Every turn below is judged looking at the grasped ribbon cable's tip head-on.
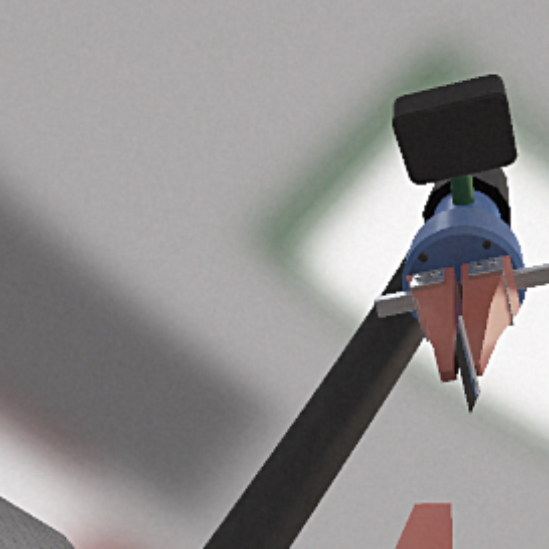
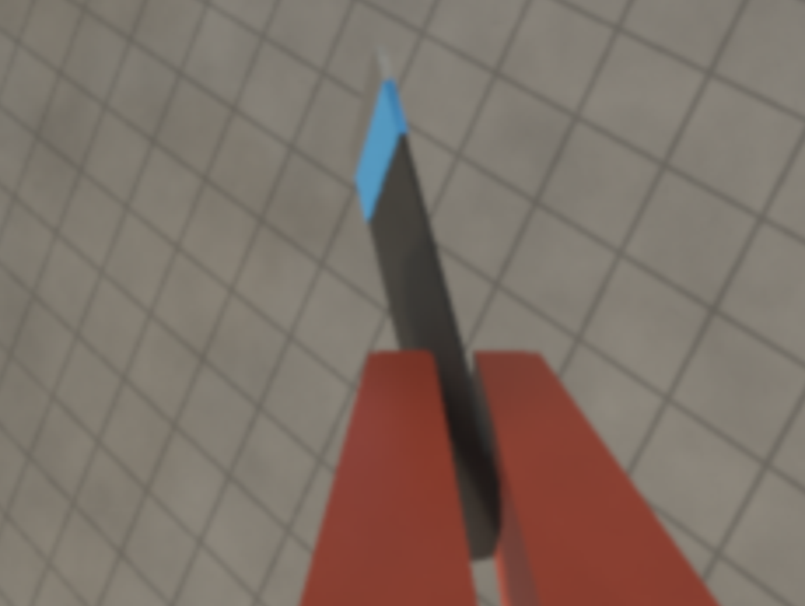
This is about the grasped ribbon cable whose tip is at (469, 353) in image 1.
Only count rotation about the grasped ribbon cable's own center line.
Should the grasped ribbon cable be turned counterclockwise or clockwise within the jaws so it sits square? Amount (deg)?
clockwise, 5°
